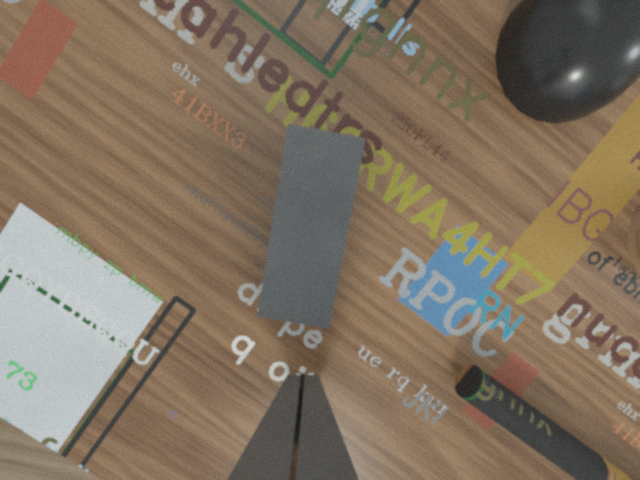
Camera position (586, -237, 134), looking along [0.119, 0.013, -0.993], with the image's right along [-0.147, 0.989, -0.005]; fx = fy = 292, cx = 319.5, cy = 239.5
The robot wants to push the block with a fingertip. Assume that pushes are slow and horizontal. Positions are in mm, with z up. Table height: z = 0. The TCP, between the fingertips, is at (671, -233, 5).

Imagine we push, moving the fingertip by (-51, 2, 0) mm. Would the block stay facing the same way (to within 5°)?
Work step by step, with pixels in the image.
The push goes from (303, 385) to (324, 282).
In the image, it goes mostly up.
The center of mass is at (310, 228).
The push's line passes right of the center of mass.
Pushing up, right of the center of mass, turns it counterclockwise.
Answer: No.

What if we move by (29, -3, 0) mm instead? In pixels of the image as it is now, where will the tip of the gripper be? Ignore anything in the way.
(288, 439)
